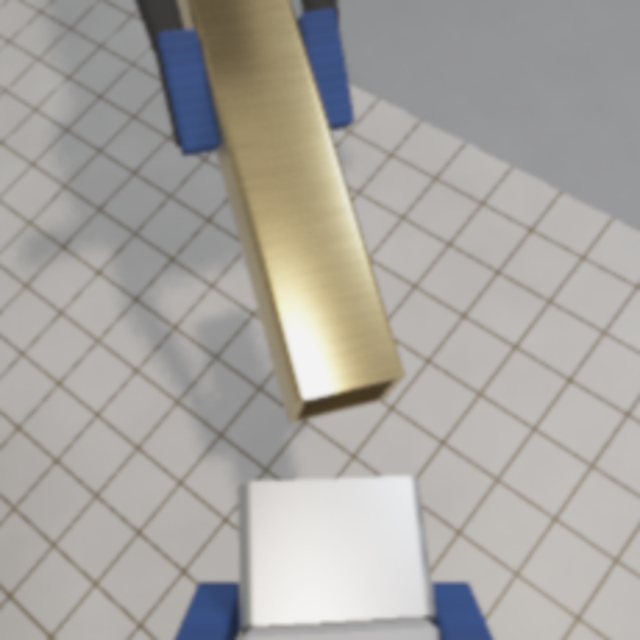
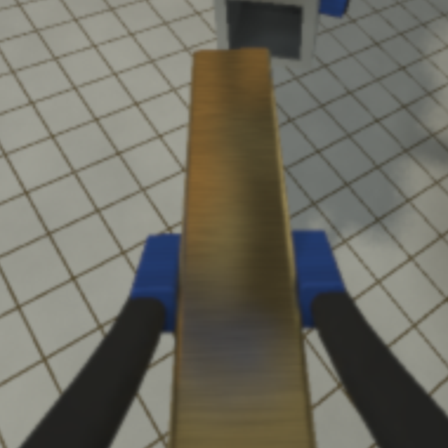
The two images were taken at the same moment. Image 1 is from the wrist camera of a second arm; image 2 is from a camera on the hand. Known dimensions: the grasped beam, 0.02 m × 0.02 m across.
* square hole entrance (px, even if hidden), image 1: (323, 508)
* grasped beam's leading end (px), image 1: (344, 400)
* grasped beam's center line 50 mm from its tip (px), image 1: (275, 160)
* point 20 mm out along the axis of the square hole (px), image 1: (316, 402)
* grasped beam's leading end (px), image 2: (231, 80)
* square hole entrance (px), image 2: (264, 30)
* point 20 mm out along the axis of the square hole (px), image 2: (251, 82)
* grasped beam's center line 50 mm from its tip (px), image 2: (236, 226)
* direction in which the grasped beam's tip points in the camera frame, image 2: [-0.02, -0.57, 0.82]
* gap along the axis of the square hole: 20.3 mm
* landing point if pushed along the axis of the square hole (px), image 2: (246, 28)
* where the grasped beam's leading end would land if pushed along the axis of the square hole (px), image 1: (353, 507)
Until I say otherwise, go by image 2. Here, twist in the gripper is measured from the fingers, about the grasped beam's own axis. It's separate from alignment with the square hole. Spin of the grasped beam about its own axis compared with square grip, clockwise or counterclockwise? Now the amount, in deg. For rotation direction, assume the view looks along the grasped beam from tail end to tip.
0°
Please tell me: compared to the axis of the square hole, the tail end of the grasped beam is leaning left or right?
right
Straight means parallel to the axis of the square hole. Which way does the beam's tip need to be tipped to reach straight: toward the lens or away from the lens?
Toward the lens, by 15°.
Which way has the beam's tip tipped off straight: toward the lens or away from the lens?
Away from the lens, by 15°.
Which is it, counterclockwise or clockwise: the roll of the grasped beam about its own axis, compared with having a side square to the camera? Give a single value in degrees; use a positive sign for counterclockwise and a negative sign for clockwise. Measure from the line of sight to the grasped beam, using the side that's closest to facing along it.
0
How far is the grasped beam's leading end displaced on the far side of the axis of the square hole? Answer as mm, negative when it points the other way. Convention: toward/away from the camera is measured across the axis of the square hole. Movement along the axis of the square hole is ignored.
1.0
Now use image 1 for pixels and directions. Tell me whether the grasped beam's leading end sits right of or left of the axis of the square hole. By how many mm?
right, 5.1 mm
